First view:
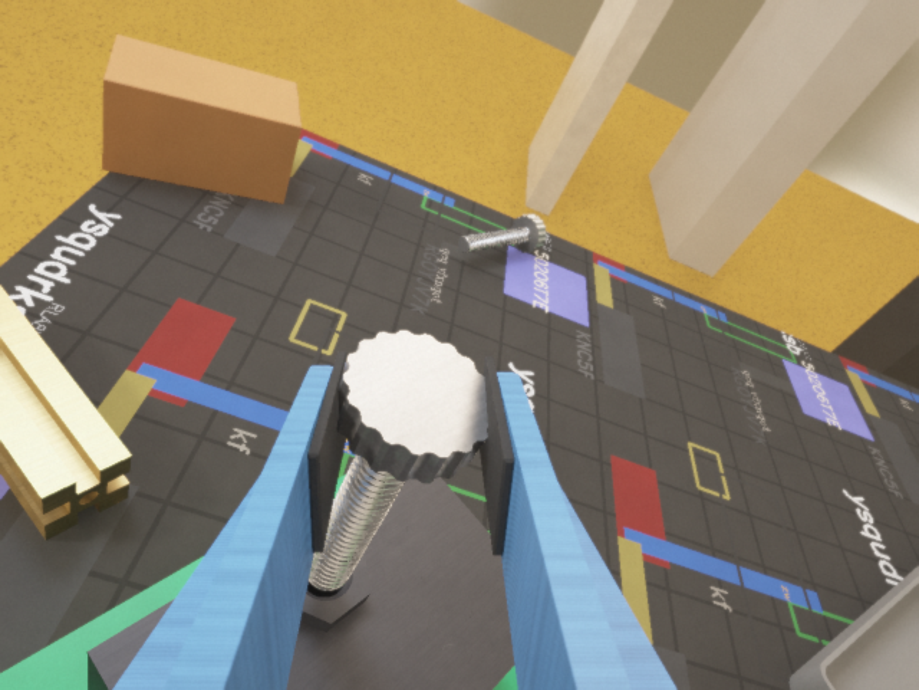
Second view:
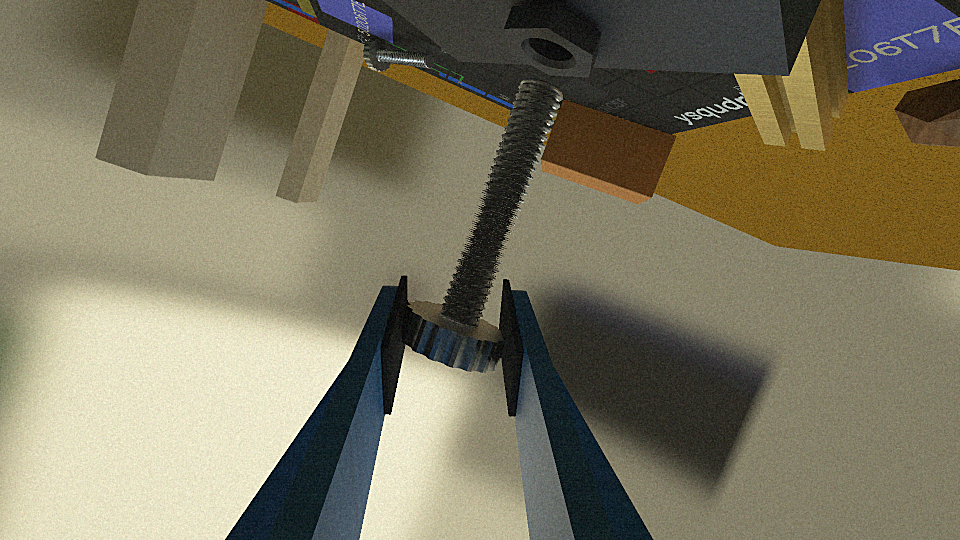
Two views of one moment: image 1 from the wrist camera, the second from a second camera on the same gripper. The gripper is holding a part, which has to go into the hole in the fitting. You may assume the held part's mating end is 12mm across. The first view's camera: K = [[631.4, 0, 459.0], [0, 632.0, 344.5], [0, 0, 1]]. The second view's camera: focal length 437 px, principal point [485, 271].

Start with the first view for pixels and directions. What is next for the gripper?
Move the part 4 mm away from the viewer. Then guide it straight in.
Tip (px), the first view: [327, 568]
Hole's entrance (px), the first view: [325, 572]
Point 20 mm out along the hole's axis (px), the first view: [344, 537]
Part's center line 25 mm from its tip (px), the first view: [352, 520]
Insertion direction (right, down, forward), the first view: [-0.37, 0.67, 0.64]
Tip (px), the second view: [542, 88]
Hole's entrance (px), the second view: [548, 54]
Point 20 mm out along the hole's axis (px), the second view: [521, 127]
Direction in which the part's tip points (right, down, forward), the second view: [0.34, -0.94, -0.09]
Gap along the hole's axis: 10 mm
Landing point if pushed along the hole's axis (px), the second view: [556, 50]
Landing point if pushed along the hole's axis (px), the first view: [318, 585]
